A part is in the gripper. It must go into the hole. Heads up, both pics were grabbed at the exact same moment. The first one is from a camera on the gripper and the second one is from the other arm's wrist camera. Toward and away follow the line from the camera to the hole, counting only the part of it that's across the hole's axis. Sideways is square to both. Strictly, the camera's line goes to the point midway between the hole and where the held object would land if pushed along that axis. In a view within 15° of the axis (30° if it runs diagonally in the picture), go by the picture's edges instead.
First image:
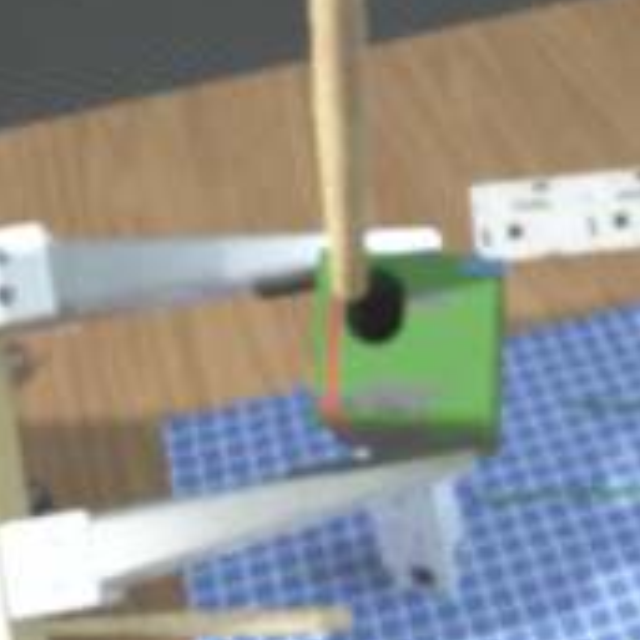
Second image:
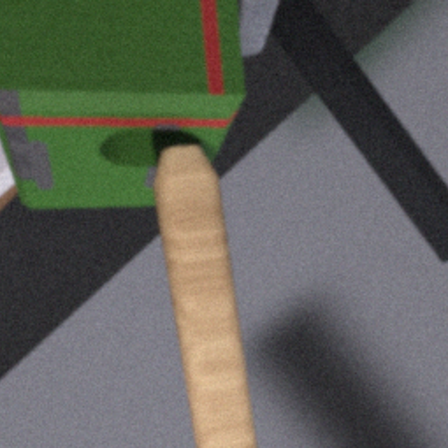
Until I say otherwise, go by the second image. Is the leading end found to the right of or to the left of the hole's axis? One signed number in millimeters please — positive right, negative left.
4.0
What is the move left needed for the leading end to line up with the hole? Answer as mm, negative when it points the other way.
4.0
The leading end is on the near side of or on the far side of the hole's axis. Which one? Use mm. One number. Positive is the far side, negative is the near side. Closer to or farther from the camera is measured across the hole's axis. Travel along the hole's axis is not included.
-3.3
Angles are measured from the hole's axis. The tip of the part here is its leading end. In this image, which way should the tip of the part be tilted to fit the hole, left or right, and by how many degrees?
Right, 4 degrees
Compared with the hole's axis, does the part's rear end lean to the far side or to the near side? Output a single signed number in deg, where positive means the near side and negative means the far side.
-7
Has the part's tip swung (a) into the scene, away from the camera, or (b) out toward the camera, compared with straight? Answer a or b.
b
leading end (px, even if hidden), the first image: (351, 283)
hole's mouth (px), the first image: (375, 306)
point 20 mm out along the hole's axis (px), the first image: (360, 275)
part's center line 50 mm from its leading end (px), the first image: (345, 150)
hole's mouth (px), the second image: (151, 149)
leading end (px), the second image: (181, 151)
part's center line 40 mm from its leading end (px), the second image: (225, 441)
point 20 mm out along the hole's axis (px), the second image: (165, 294)
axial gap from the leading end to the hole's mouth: 2.1 mm
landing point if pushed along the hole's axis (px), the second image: (179, 134)
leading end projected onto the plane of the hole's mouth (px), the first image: (353, 286)
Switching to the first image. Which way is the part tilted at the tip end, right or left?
Left
